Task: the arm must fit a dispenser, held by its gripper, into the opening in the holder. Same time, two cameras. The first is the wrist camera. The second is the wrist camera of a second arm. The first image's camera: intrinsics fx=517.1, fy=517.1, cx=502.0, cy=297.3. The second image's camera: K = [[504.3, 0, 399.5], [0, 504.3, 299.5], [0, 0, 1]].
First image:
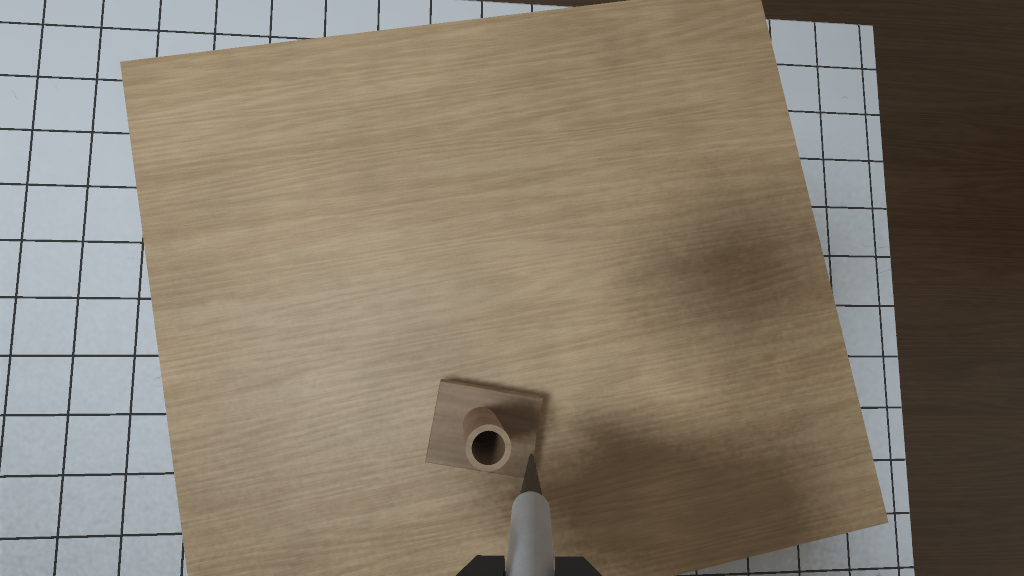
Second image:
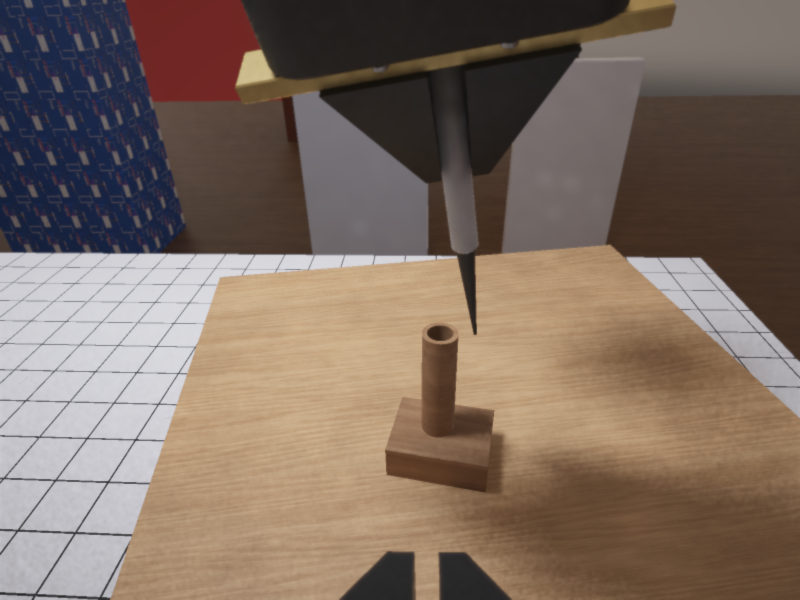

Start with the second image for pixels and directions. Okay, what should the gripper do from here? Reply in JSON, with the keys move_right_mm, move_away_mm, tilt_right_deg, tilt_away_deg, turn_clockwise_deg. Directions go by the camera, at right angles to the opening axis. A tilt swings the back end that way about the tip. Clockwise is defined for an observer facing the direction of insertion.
{"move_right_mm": -15.7, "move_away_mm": 1.7, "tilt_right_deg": 8, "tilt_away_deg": 7, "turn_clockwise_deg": 0}
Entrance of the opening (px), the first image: (488, 447)
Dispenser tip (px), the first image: (531, 455)
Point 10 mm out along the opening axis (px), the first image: (490, 453)
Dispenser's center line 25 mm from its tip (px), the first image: (531, 480)
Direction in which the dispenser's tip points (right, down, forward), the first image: [0.06, -0.01, 1.00]
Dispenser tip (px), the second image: (475, 334)
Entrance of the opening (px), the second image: (440, 333)
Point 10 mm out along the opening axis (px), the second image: (440, 314)
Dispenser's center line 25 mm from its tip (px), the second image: (470, 290)
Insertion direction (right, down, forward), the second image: [0.02, 0.84, 0.54]
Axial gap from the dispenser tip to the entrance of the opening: 1.8 mm
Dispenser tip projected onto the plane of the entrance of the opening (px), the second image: (474, 337)
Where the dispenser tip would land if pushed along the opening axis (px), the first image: (530, 454)
